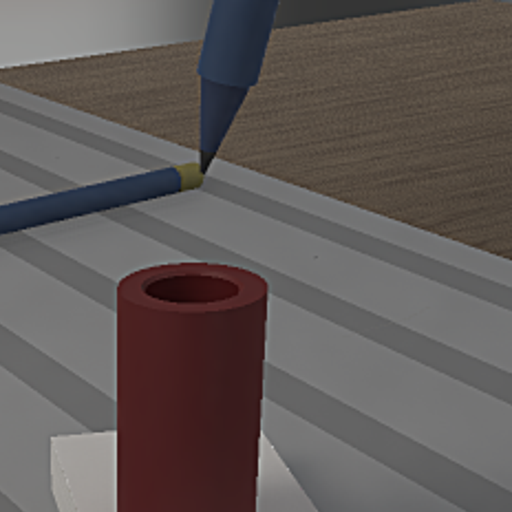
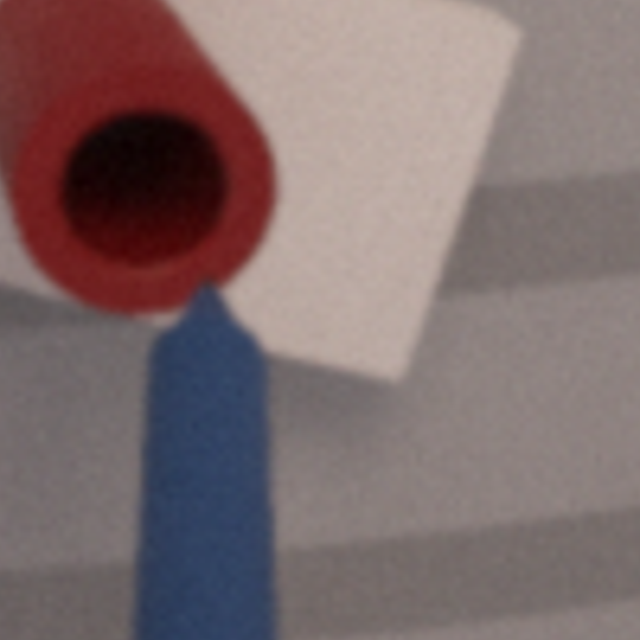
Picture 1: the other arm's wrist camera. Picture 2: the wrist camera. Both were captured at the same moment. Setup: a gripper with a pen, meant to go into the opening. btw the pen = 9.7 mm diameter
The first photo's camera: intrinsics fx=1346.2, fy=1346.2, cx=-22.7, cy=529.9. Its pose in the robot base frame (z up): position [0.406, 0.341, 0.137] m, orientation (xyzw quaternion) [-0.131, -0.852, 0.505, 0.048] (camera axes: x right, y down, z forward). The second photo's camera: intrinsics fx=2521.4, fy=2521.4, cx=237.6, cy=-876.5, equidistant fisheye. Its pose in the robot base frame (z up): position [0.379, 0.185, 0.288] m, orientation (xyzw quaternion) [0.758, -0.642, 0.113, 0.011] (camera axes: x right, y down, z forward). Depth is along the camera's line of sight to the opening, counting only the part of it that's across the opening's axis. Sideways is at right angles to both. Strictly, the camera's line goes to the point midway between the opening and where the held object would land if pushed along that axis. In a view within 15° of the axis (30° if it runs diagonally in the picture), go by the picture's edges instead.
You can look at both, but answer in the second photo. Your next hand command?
Swing the pen's tail end 13° to the right and 3° nearer to the camera, pivoting on its leading end. Move the pen 4.0 mm nearer to the camera. Then slide it straight in.
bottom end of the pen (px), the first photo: (202,172)
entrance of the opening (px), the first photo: (192,286)
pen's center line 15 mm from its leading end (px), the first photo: (225,81)
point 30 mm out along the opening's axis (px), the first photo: (197,102)
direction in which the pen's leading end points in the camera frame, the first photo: [-0.15, 0.81, 0.57]
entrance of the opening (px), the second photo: (145,192)
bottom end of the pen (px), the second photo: (208,281)
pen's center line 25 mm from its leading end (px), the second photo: (206,421)
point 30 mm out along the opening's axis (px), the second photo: (201,293)
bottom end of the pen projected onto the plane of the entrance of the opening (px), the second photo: (174,221)
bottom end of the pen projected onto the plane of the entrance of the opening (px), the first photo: (199,278)
